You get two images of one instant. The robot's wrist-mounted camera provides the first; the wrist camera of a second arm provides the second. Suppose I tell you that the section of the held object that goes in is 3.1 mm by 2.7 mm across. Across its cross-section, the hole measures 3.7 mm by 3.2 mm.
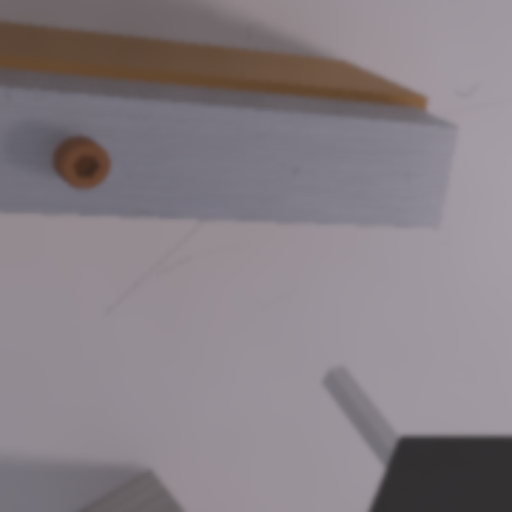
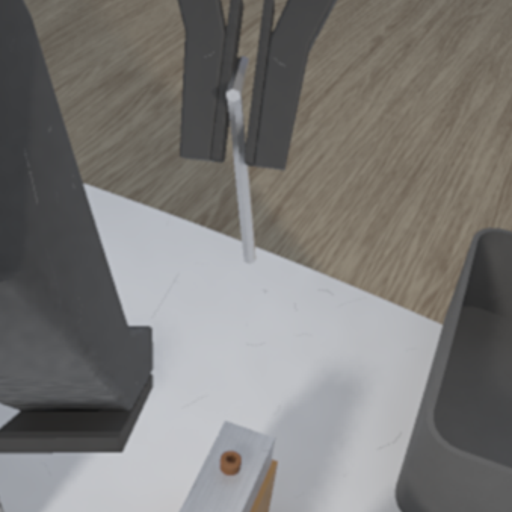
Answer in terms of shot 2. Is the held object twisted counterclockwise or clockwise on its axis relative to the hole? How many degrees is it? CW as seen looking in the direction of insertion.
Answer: Can't tell exactly from this view: somewhere between 9° clockwise and 24° counterclockwise. I'd look again from closer, or from another side.

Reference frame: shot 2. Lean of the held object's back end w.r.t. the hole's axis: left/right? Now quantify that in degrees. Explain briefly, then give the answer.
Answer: Leading end at (250, 260)
30 mm back along its center line: (240, 152)
If it were straight, that would be at (259, 157)
The difference has a component of 20.0 px left
At about 4.69 px/mm, that's 20.0 / 4.69 = 4.3 mm
Its back end leans asin(4.3 / 30) = 8° that way, so its leading end points right
Answer: Left, 8°

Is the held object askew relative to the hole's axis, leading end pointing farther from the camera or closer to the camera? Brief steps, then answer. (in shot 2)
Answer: Leading end at (250, 260)
30 mm back along its center line: (240, 152)
If it were straight, that would be at (259, 157)
The difference has a component of 4.4 px farther from the camera
At about 2.58 px/mm, that's 4.4 / 2.58 = 1.7 mm
Its back end leans asin(1.7 / 30) = 3° that way, so its leading end points closer to the camera
Answer: Closer
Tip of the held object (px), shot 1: (335, 377)
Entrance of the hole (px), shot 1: (86, 166)
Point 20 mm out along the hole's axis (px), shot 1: (130, 204)
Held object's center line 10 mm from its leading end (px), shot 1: (376, 431)
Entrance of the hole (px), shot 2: (231, 458)
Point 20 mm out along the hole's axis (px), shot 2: (234, 421)
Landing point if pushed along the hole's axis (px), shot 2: (231, 458)
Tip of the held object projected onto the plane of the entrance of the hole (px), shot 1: (86, 166)
